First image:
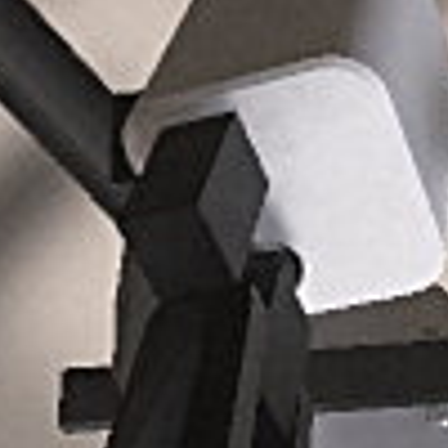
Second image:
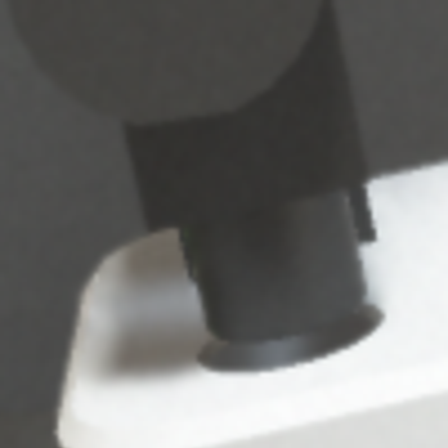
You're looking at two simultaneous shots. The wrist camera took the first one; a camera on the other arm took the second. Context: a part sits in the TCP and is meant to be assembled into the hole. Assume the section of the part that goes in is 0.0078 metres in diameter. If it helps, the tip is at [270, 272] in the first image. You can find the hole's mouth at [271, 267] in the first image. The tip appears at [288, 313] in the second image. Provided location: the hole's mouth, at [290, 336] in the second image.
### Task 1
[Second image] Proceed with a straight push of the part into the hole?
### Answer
Yes. It's lined up and straight, so push it straight in.
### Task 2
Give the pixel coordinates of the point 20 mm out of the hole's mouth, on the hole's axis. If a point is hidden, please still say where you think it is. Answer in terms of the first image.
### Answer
[241, 369]
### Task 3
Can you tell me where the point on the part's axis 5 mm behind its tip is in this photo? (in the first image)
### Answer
[263, 296]
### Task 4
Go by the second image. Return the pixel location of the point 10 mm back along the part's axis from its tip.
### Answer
[242, 107]
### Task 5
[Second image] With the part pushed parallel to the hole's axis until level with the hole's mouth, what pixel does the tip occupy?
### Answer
[293, 335]
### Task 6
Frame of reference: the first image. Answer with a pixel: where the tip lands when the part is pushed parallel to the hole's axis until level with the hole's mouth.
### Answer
[272, 267]
